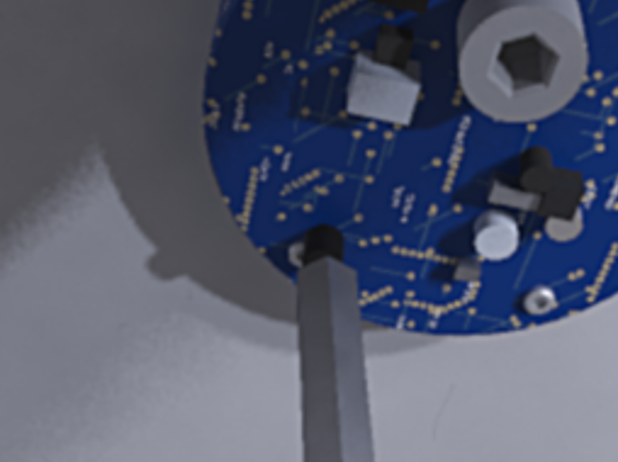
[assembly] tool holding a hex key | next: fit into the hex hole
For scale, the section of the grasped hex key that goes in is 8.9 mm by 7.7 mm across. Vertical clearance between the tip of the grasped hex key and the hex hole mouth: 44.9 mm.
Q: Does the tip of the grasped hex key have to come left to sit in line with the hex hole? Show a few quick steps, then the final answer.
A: Leading end at x=325, y=282, hex hole at x=523, y=66
Gap along the axis ≈ 44.9 mm
Pushed straight in, it lands at x=338, y=102
Its miss has a component of 185.7 px left
Scale that way ≈ 6.45 px/mm
Offset = 185.7 / 6.45 = 28.8 mm
Answer: No

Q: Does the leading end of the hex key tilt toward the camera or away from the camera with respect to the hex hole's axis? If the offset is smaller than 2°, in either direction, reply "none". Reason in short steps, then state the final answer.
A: If it were straight, the hex key would be seen about 39° from end-on
It's seen about 34° from end-on
Its rear end leans 39 - 34 = 5° toward the camera, so its leading end points away from the camera
Answer: Away

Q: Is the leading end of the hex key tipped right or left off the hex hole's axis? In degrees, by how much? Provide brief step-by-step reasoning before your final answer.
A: Leading end at x=325, y=282
30 mm back along its center line: x=336, y=427
If it were straight, that would be at x=314, y=442
The difference has a component of 22.7 px right
At about 8.49 px/mm, that's 22.7 / 8.49 = 2.7 mm
Its rear end leans asin(2.7 / 30) = 5° that way, so its leading end points left
Answer: 5° left

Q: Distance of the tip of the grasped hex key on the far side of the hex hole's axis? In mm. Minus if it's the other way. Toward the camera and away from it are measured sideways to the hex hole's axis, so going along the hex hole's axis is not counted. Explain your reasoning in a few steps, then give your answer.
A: Leading end at x=325, y=282, hex hole at x=523, y=66
Gap along the axis ≈ 44.9 mm
Pushed straight in, it lands at x=338, y=102
Its miss has a component of 27.1 px away from the camera
Scale that way ≈ 5.83 px/mm
Offset = 27.1 / 5.83 = 4.6 mm
Answer: 4.6

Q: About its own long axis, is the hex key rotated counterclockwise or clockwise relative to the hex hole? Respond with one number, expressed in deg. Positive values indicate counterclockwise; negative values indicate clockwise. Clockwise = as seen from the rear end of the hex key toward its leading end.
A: 10

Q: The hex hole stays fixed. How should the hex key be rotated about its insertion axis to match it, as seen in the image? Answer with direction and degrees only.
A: clockwise 10 degrees

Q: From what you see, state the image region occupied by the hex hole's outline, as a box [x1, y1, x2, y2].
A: [493, 38, 553, 92]

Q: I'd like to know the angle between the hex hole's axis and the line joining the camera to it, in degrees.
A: 30

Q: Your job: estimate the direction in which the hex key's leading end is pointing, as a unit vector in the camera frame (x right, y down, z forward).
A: [-0.04, -0.69, 0.73]

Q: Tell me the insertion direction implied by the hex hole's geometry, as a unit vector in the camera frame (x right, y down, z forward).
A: [0.04, -0.74, 0.67]
